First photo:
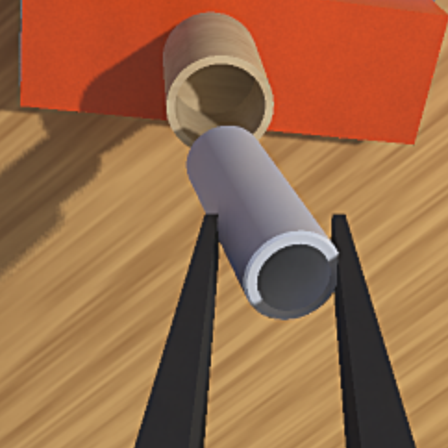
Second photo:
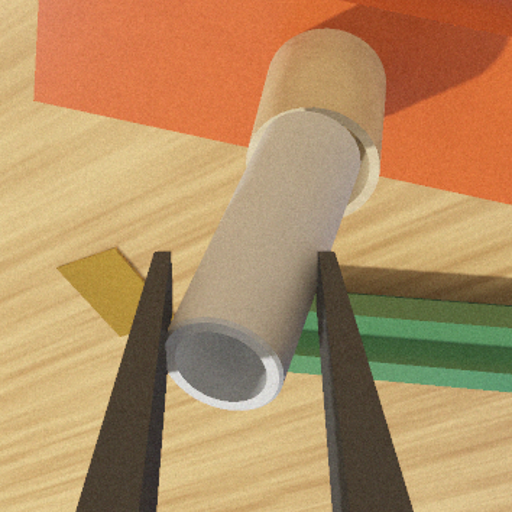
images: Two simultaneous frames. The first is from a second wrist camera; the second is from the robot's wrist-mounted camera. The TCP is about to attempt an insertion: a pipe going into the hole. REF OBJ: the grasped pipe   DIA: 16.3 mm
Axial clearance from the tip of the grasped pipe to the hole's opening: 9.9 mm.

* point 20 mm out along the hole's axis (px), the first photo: (229, 147)

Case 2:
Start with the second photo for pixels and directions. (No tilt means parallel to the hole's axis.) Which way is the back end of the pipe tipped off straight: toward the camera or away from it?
The back end is tipped away from the camera.

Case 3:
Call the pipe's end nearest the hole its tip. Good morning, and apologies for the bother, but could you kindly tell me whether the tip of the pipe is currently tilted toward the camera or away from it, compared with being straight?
Toward
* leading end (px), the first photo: (225, 162)
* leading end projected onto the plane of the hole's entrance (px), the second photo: (315, 124)
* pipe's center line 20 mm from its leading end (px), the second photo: (277, 232)

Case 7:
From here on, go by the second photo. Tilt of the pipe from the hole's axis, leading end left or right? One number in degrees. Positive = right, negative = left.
8
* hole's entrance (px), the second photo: (312, 166)

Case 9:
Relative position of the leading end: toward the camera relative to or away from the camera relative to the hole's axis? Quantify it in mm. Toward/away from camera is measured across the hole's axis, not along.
8 mm toward

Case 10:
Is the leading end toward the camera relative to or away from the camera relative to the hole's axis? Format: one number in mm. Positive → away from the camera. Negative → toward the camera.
-8
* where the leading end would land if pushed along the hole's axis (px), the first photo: (221, 142)
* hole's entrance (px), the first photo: (220, 107)
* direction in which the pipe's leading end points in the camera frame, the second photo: [0.28, -0.64, 0.71]
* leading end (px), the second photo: (309, 155)

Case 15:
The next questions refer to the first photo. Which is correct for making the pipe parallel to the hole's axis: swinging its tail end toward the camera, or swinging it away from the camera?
away

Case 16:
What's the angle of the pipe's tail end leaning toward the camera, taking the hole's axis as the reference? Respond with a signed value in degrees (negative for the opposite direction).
2
